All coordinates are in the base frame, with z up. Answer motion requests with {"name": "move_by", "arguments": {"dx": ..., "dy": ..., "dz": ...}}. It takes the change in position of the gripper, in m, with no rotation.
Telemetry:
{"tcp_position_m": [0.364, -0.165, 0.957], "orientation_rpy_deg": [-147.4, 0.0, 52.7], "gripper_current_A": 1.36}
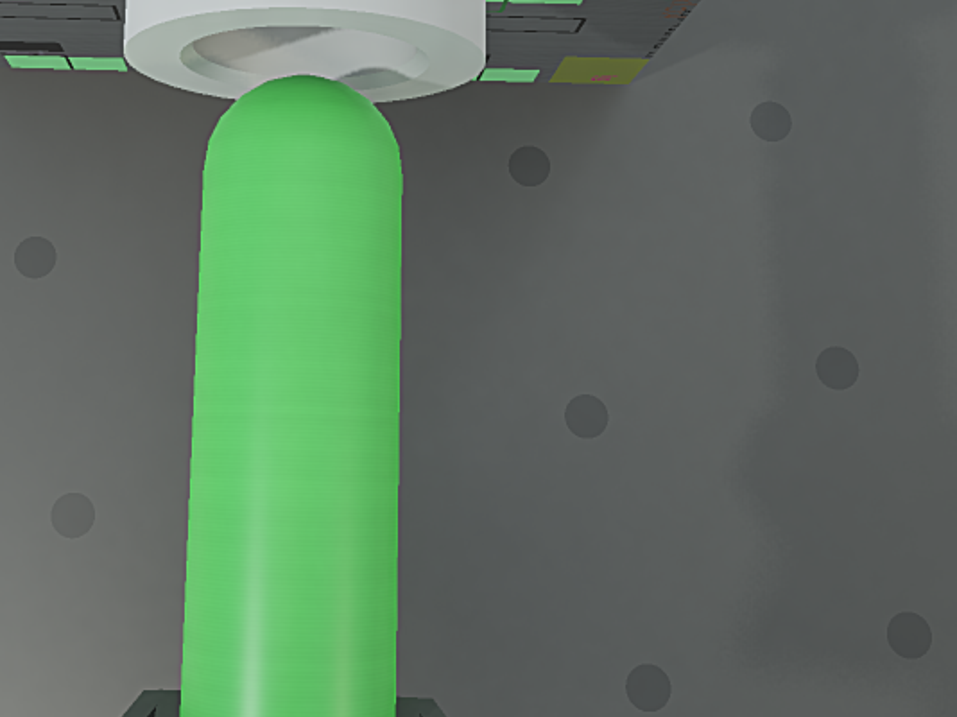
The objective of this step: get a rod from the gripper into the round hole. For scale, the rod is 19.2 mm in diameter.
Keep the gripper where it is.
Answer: {"name": "move_by", "arguments": {"dx": 0.000, "dy": 0.000, "dz": 0.000}}
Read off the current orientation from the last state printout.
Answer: [-147.4, 0.0, 52.7]
